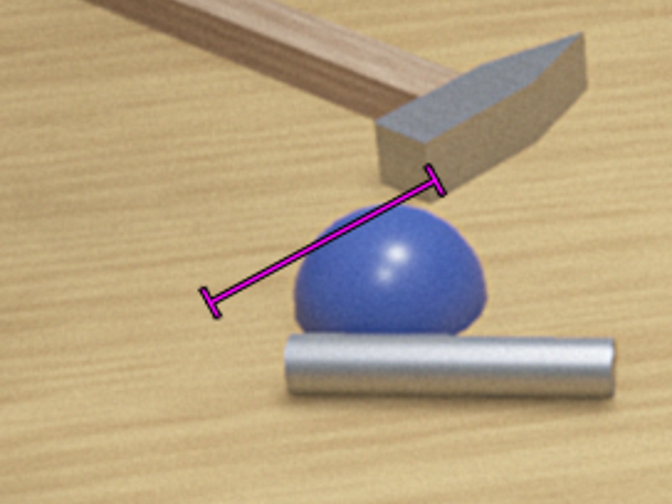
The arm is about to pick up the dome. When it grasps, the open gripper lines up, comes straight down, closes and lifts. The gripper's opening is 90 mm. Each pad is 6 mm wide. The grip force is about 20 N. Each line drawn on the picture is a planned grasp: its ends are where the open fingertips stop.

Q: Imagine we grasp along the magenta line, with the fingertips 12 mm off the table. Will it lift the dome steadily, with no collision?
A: No
